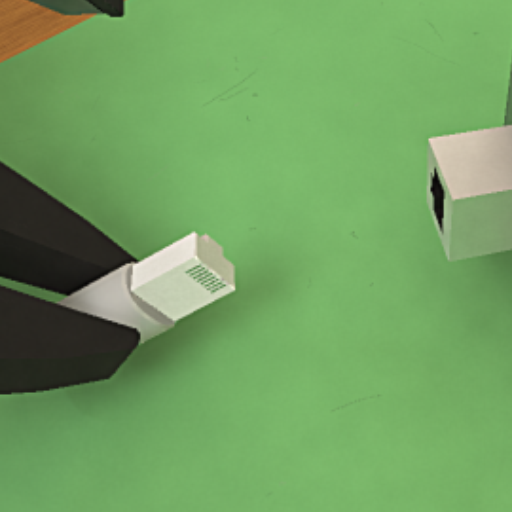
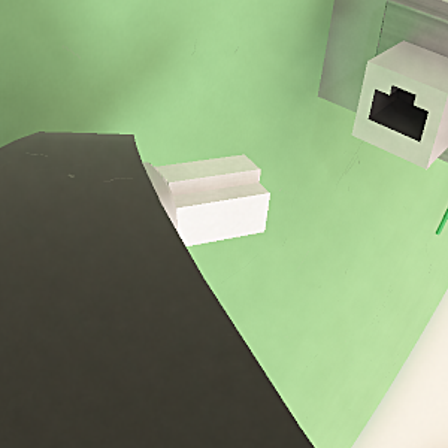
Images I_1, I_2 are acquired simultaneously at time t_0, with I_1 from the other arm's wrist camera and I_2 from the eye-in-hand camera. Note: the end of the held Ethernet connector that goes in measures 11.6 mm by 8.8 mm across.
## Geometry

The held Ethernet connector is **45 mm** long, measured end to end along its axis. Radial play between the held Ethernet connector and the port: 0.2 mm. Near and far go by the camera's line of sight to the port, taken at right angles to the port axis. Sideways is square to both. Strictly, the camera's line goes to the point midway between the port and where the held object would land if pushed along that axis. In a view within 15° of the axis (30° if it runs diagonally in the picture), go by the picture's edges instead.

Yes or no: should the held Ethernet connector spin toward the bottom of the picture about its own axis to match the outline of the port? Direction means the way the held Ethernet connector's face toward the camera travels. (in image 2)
yes
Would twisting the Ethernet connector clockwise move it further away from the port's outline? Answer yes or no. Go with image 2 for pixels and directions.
No
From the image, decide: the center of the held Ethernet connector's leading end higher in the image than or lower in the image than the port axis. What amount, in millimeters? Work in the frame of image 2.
higher, 4.2 mm
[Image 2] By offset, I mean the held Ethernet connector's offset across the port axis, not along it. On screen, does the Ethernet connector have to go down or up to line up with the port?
Down
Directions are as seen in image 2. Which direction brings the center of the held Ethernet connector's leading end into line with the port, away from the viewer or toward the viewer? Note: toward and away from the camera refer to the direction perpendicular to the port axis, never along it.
toward
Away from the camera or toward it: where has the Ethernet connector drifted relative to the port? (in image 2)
Away from it
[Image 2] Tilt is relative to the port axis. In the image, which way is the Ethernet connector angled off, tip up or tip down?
Tip down
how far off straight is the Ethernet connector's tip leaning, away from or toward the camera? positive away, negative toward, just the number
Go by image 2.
-15°
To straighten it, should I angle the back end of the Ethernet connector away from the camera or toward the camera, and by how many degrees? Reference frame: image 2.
Toward the camera, 15 degrees
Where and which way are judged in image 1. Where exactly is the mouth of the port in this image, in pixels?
(438, 201)
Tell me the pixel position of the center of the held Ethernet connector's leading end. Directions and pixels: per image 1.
(215, 261)
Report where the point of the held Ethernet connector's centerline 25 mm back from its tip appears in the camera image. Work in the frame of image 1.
(112, 316)
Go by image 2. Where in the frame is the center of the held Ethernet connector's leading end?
(249, 193)
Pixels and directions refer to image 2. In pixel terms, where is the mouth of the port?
(397, 115)
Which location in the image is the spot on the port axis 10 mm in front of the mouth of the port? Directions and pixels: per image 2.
(376, 131)
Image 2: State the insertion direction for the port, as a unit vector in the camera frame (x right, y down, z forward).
[0.66, -0.43, 0.62]
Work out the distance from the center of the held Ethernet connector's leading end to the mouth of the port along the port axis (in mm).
44.0 mm
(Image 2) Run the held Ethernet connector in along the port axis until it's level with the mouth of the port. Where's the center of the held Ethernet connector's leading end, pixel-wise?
(374, 106)
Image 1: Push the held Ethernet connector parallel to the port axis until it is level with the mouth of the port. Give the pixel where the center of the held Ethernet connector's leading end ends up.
(438, 219)
